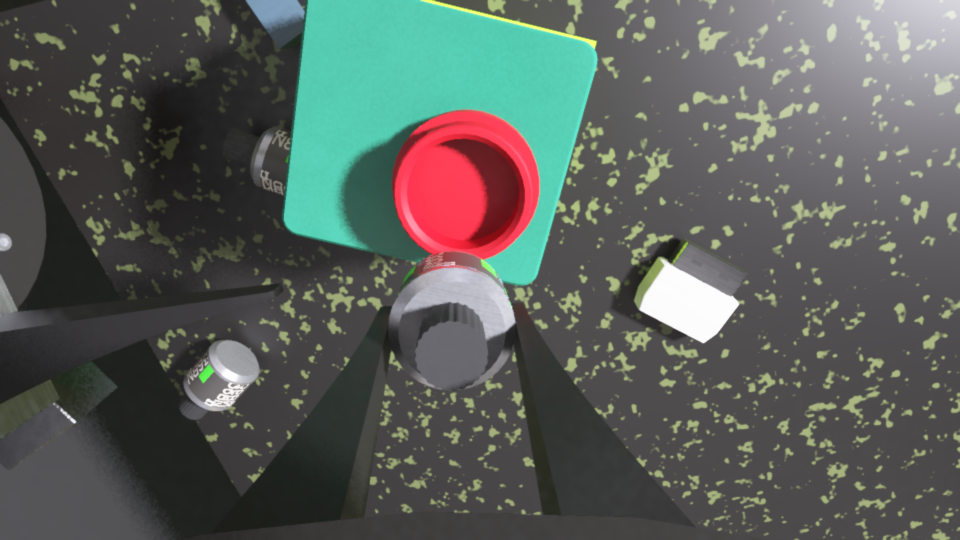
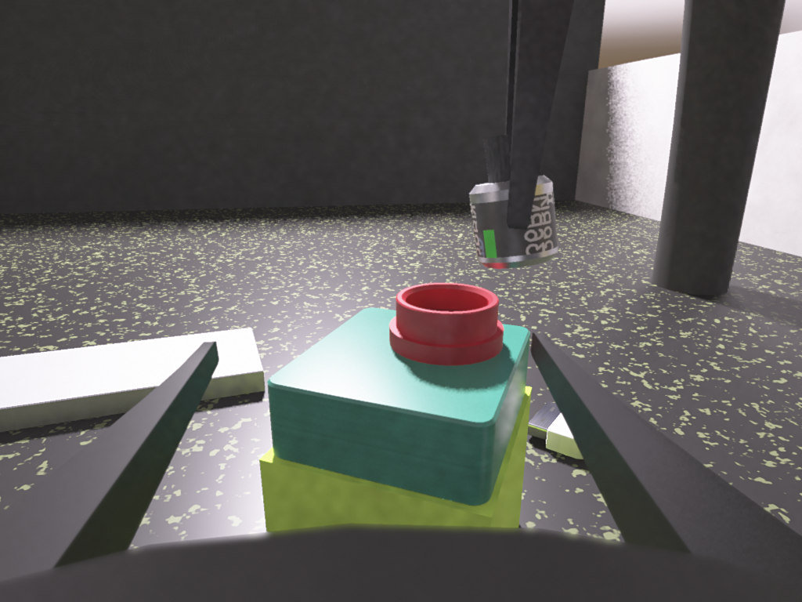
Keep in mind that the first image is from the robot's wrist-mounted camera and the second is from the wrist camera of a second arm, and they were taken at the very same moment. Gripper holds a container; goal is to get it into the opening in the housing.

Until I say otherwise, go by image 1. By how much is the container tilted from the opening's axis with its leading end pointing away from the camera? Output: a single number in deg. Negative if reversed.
10
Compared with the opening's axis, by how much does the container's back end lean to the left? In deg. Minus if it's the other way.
-2
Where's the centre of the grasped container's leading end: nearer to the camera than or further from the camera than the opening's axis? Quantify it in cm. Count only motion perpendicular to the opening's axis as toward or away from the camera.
2.0 cm further
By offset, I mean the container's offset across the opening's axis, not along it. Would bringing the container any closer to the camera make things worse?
No
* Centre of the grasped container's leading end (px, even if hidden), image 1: [452, 301]
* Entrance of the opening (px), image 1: [462, 197]
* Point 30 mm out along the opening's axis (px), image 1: [450, 237]
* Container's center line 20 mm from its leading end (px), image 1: [452, 328]
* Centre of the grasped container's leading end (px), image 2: [517, 261]
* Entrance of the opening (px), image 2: [447, 296]
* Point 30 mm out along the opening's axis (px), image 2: [450, 196]
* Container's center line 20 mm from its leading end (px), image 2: [510, 191]
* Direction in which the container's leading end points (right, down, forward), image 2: [0.15, 0.96, 0.22]
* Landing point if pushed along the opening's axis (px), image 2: [514, 301]
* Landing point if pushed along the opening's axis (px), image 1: [457, 281]
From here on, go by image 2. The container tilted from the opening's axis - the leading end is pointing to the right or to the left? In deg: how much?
10° right
